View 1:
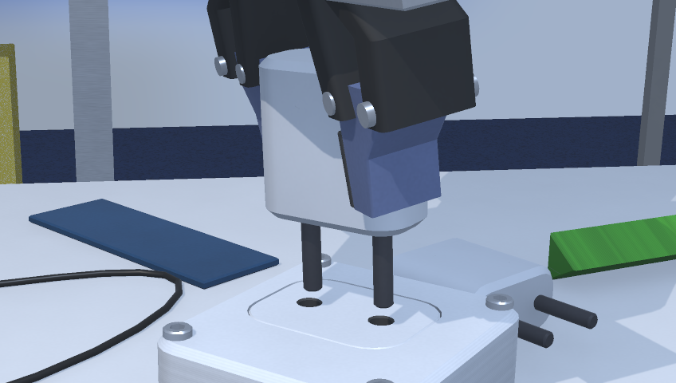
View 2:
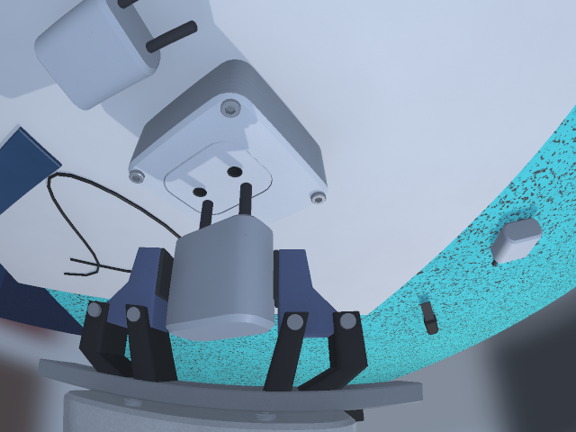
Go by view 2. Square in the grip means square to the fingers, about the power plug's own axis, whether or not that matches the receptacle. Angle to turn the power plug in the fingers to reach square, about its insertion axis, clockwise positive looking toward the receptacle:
+30°
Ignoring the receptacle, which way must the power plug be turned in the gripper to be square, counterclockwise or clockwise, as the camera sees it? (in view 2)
It must be turned clockwise in the gripper.
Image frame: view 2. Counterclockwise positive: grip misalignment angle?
+30°
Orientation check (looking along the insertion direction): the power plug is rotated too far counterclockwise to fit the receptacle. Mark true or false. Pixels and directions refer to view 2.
False
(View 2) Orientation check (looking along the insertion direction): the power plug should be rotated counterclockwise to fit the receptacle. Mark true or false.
True
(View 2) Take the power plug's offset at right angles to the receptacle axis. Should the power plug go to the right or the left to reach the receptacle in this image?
The left
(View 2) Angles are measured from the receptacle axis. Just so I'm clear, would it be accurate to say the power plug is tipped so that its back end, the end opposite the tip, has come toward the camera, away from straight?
No
